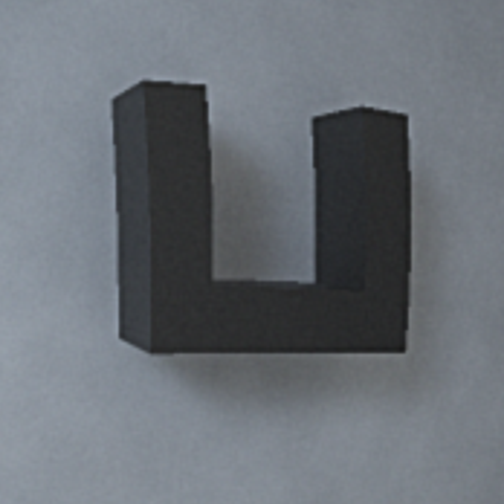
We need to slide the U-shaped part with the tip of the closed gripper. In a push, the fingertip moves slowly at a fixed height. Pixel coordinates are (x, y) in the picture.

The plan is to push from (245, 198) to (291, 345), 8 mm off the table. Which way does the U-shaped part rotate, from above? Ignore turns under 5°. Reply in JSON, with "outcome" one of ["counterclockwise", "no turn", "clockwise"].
{"outcome": "no turn"}
